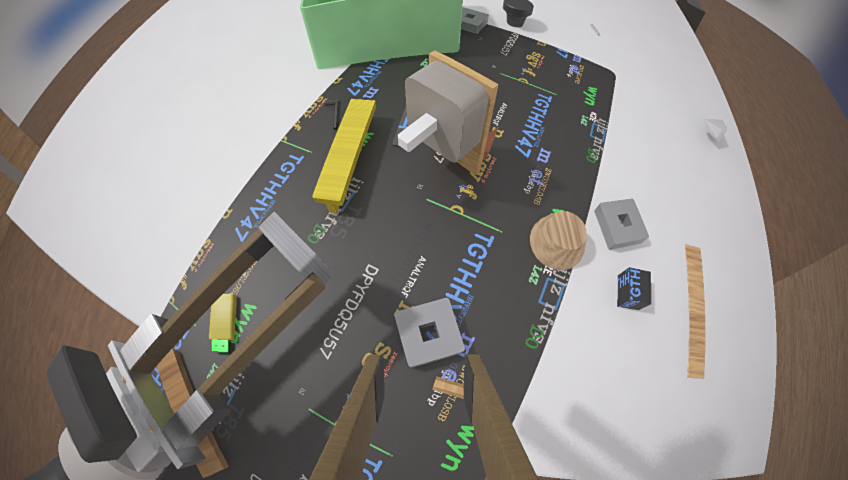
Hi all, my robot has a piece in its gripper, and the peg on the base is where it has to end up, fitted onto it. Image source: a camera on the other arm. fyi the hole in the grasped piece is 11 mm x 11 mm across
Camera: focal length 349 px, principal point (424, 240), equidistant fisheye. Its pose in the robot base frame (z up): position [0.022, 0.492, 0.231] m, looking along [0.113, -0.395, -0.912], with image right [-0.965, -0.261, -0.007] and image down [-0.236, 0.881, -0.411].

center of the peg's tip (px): (402, 144)
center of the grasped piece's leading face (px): (305, 244)
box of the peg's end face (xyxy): [397, 137, 407, 151]
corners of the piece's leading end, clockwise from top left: (273, 210), (317, 254), (335, 275), (296, 236)
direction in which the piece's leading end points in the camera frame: [0.66, -0.70, 0.27]
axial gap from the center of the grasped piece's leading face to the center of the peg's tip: 84.5 mm
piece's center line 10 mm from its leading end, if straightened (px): (292, 257)
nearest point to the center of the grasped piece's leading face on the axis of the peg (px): (296, 235)
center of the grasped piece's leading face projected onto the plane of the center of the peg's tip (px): (412, 151)

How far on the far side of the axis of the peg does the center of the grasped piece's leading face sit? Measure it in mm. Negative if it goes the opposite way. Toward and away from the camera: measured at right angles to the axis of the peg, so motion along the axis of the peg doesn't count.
-4.3

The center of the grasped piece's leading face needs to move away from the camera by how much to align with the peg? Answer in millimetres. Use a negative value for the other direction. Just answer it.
4.3

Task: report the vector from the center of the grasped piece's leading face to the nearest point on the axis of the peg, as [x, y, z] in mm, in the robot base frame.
[7.2, -3.8, 0.0]

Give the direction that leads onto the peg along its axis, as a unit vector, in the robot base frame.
[-0.46, -0.89, 0.00]

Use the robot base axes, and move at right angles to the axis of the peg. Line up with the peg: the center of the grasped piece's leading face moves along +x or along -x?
+x

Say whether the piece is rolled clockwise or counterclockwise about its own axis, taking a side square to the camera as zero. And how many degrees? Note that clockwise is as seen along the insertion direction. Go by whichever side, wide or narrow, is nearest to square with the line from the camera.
28° counterclockwise

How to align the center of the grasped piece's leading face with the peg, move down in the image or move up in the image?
up

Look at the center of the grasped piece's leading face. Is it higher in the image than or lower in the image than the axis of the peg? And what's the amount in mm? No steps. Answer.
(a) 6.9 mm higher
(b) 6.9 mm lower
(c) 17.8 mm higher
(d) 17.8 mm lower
b

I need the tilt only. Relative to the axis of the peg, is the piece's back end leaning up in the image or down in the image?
down

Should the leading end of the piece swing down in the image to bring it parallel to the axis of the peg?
yes
